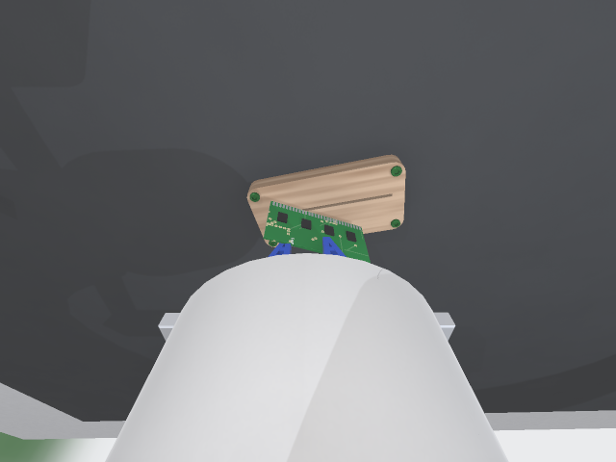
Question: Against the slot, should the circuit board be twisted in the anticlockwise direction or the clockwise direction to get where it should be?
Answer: anticlockwise
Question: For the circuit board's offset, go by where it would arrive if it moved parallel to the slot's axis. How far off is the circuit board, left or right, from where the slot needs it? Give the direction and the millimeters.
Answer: 17.2 mm left
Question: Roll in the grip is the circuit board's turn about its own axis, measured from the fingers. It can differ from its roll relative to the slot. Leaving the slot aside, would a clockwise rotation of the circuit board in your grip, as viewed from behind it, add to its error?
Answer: Yes
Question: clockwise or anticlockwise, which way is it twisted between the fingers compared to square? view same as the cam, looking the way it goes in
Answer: clockwise
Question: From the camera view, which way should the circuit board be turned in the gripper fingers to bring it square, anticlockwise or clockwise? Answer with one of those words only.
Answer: anticlockwise
